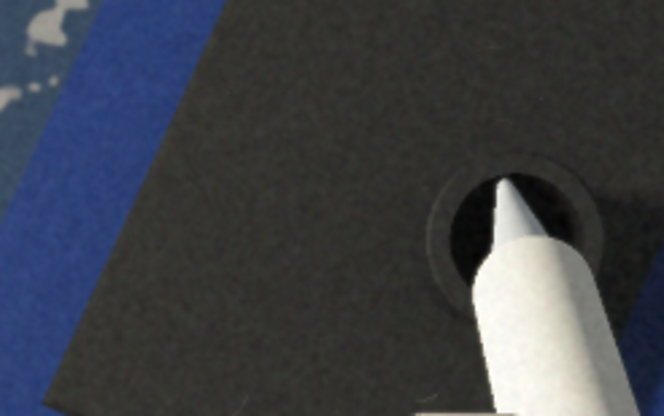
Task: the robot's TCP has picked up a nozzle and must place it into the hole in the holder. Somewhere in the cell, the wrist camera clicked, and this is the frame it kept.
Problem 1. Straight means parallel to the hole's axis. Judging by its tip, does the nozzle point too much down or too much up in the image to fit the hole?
up
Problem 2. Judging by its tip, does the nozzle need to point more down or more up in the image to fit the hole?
down
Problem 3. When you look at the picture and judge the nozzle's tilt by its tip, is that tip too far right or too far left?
The tip is too far left.
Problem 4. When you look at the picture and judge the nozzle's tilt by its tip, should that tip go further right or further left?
The tip should go further right.
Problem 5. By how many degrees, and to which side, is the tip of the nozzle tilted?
2° to the left
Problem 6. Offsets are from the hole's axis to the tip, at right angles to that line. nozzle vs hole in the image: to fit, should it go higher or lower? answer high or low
low
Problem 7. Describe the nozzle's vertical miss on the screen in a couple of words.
Too far up
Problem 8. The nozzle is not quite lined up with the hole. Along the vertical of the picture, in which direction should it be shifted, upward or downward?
Downward
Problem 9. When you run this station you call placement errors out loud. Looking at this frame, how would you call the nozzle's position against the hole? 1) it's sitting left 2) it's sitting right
1
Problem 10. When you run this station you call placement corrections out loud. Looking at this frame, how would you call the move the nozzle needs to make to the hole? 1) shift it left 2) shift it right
2
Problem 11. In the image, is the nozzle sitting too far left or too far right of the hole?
Left
